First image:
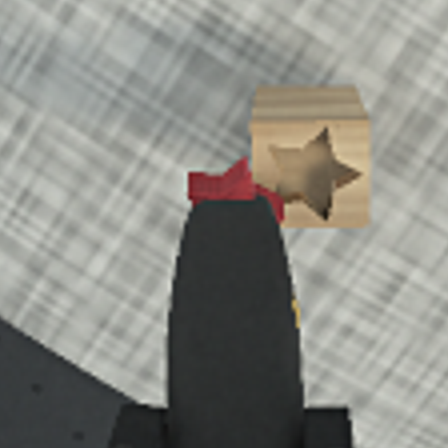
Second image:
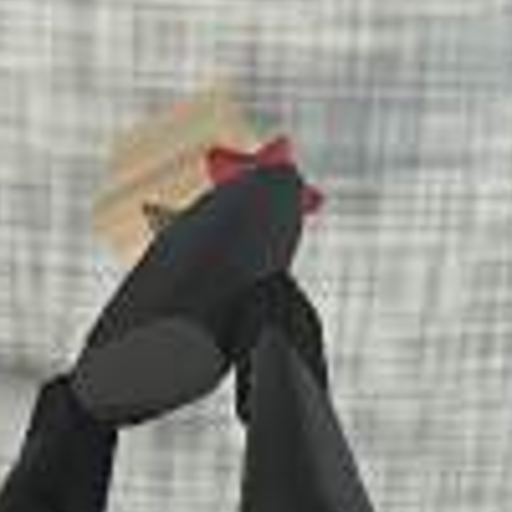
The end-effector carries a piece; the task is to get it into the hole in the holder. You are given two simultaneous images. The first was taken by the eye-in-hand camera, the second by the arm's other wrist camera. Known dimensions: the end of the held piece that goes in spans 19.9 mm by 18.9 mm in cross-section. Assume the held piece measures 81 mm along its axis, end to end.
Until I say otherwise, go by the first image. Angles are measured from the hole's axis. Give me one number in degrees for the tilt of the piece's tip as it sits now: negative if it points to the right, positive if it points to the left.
+4°

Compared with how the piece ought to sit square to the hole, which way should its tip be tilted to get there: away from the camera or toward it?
Away from the camera

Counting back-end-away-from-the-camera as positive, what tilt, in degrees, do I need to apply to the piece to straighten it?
-12 degrees

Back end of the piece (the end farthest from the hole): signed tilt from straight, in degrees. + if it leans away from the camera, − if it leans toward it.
12°

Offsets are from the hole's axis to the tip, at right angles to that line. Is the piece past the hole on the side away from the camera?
Yes

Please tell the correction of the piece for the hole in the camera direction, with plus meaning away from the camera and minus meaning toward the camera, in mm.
-5 mm

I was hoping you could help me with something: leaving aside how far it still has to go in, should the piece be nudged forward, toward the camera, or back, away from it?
forward

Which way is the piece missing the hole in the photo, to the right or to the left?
It's missing it to the left.

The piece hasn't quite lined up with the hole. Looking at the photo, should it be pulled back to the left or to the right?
It should be pulled back to the right.

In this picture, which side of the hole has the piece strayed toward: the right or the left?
It has strayed toward the left.
